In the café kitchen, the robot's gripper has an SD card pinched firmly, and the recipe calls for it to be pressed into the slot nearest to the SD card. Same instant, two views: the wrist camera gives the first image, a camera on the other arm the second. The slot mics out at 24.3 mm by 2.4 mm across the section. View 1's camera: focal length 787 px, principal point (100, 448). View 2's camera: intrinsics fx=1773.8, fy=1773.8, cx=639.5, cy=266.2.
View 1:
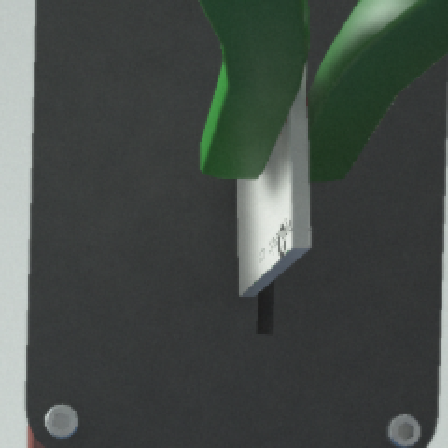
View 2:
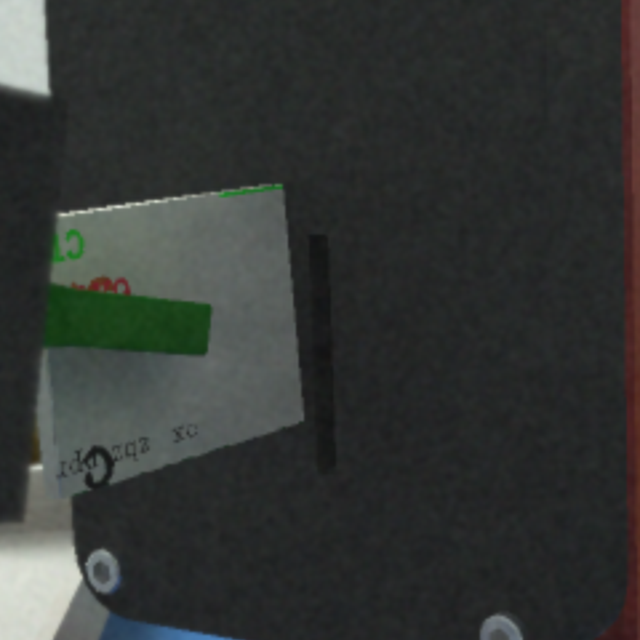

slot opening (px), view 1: (267, 252)
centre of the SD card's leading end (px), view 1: (244, 215)
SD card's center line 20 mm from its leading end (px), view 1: (274, 171)
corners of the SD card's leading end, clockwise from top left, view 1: (235, 133), (249, 133), (253, 297), (239, 297)
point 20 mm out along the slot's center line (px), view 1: (307, 214)
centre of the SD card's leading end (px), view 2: (286, 303)
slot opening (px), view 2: (322, 355)
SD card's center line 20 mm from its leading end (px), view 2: (141, 337)
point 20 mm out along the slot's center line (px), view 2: (185, 392)
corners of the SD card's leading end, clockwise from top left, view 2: (267, 184), (284, 184), (305, 421), (289, 420)
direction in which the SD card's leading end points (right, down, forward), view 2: [0.49, -0.13, 0.86]
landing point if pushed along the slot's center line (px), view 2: (290, 302)
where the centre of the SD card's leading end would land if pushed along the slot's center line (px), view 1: (243, 216)

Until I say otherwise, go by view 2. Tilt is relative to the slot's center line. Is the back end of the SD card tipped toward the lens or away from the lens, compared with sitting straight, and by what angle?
Away from the lens, 2.0°

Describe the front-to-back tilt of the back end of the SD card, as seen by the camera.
Leaning away from the camera

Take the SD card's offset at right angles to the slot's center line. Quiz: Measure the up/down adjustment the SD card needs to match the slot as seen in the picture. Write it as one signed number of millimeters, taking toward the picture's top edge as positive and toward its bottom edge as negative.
-5.9 mm

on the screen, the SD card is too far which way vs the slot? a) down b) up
b

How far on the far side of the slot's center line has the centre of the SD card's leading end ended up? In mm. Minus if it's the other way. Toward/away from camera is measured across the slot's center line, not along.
+2.3

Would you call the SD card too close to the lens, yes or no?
No

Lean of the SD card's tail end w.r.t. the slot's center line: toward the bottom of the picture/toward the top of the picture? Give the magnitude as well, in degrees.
0.3° down

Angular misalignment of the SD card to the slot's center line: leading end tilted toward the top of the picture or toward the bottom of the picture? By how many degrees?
0.3° up

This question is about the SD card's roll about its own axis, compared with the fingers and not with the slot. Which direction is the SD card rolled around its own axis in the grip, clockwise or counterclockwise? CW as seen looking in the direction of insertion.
counterclockwise

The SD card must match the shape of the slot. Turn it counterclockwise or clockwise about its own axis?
clockwise

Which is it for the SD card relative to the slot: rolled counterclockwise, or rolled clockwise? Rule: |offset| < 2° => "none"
counterclockwise
